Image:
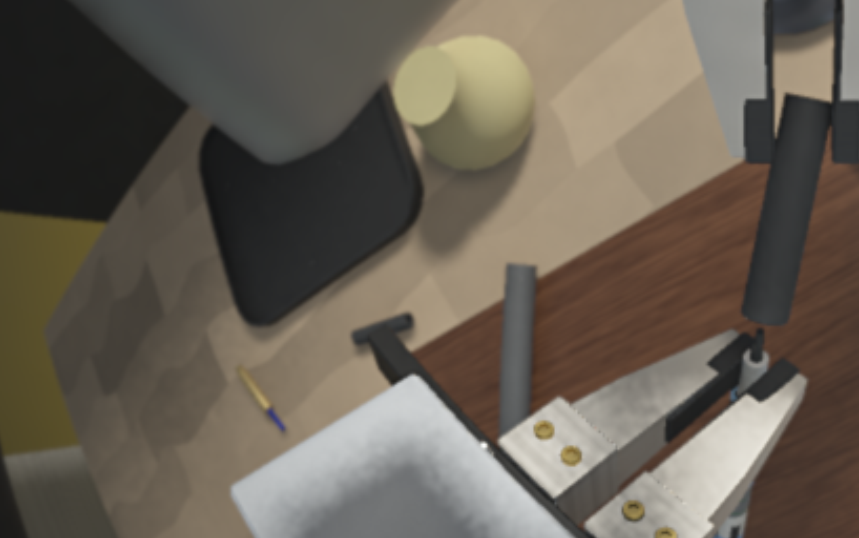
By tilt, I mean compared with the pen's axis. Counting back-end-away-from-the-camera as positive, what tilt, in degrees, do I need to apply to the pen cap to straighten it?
-31 degrees
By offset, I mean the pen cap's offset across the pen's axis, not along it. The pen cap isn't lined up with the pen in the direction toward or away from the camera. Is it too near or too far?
Too near
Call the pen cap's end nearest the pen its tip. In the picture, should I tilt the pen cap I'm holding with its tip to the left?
No
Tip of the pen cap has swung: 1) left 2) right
1
